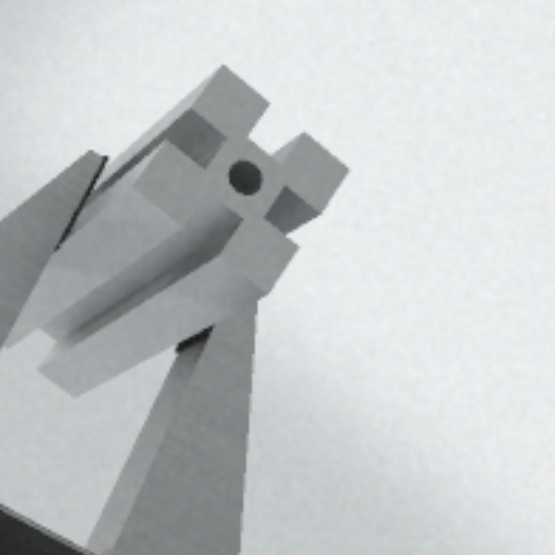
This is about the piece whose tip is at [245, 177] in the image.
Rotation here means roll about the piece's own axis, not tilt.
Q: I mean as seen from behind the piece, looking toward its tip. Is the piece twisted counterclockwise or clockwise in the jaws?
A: counterclockwise

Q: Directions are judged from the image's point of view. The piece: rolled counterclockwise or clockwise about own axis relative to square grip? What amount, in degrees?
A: clockwise, 7°

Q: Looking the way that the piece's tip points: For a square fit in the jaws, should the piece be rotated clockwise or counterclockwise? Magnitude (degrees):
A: clockwise, 7°
